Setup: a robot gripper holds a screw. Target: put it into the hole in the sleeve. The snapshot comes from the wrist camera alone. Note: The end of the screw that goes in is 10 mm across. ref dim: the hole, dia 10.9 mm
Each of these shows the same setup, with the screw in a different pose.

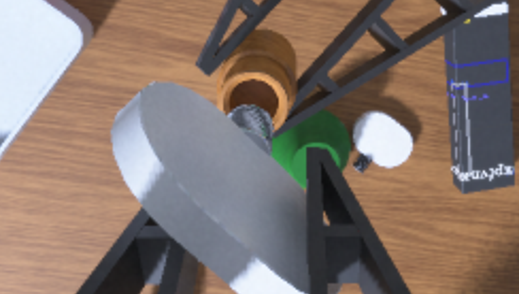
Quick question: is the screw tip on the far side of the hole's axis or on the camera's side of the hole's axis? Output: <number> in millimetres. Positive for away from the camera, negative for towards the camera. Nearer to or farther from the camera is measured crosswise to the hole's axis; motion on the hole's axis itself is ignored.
0.0

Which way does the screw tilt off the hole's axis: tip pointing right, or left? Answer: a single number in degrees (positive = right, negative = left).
0

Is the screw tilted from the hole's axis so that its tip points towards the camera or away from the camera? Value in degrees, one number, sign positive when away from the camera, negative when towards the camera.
0

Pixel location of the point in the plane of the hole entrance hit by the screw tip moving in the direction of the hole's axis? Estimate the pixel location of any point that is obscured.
[253, 104]

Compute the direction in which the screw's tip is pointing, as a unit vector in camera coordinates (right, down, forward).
[0.01, -0.31, 0.95]

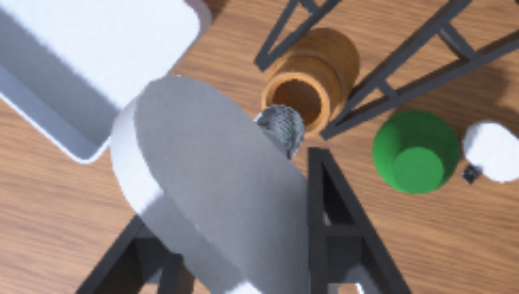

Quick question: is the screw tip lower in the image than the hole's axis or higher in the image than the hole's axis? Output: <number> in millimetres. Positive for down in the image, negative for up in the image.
+0.4

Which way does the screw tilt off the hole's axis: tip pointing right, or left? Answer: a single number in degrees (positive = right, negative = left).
0

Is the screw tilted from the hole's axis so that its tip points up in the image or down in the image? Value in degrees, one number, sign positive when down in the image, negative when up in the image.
0

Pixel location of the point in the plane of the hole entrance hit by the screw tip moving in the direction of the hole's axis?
[295, 106]

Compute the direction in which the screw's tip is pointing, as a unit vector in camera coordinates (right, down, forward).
[0.25, -0.31, 0.92]

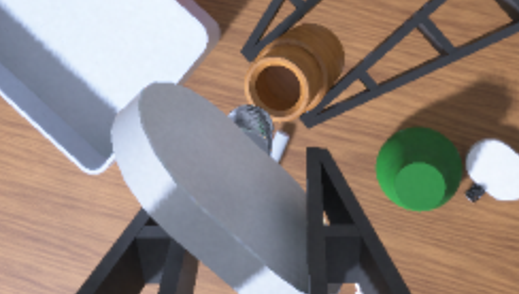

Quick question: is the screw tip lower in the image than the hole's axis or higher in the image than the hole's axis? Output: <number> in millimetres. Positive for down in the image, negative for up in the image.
+2.3

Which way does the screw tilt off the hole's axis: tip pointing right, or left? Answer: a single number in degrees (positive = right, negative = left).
-16

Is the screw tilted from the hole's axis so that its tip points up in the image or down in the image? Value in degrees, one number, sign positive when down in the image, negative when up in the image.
-2

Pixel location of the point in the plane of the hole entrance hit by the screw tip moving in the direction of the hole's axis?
[277, 99]

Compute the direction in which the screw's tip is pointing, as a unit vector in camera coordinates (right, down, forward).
[0.01, -0.31, 0.95]

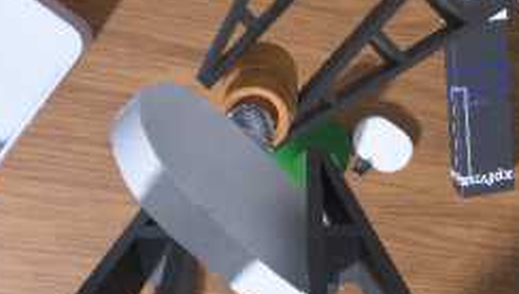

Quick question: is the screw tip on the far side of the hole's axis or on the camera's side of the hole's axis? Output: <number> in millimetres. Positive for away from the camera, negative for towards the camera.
-3.0

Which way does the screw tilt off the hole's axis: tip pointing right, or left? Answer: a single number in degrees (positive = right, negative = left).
0

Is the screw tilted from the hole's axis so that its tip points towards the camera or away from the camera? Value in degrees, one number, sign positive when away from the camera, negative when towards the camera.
0

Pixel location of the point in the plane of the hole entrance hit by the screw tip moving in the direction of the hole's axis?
[253, 106]

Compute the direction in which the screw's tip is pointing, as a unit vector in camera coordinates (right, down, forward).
[0.01, -0.31, 0.95]
